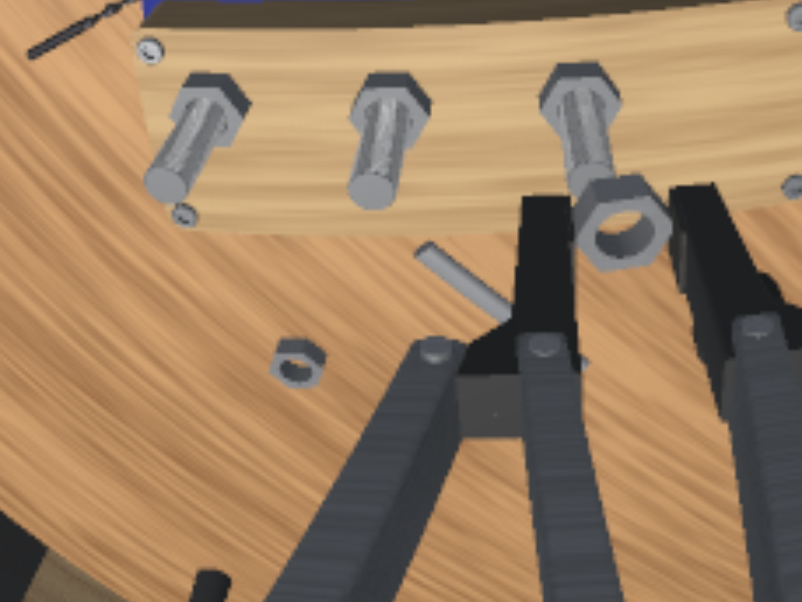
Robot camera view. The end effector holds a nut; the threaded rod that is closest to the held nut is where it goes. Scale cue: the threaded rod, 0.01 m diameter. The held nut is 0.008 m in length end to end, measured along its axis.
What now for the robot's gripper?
Swing the nut's rear end 5.8° left, pivoting on its leading end. Shift the nut 3.6 mm left. Then slide it straight on.
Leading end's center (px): (615,210)
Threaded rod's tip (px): (591,182)
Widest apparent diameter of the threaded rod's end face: 49 px
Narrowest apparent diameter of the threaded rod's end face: 39 px
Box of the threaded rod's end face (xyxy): [567, 162, 616, 201]
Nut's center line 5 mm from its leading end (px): (621,224)
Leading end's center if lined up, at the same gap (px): (596,213)
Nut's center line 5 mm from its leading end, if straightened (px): (618,225)
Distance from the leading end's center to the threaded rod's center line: 3.6 mm
